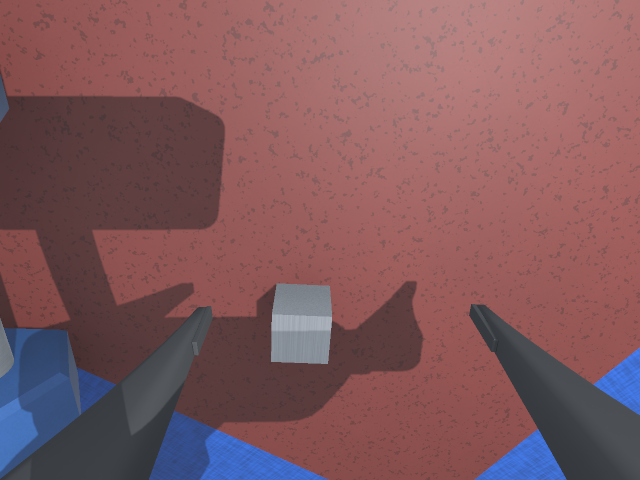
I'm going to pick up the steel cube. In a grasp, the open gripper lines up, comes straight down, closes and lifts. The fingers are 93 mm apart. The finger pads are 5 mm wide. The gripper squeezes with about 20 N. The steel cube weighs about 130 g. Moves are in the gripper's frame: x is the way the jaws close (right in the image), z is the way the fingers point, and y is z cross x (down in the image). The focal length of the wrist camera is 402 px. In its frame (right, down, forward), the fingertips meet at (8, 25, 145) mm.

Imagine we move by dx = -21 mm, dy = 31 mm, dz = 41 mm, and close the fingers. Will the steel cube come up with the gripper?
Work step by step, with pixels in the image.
Open fingertips: (195, 317) and (387, 315)
Their height above the table: 4 mm
Way in: clear.
The fingers overlap it by 22 mm from their tips.
Width at the pads: 25 mm
Once gripped, the pads press on it head-on.
Weight: about 130 g
Center of mass: (301, 322), 3 mm horizontally from the middle of where it's gripped
The pads can hold that.
Answer: Yes

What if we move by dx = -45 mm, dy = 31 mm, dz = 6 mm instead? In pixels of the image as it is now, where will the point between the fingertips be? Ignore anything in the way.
(227, 368)

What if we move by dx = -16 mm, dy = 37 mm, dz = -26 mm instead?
(296, 445)
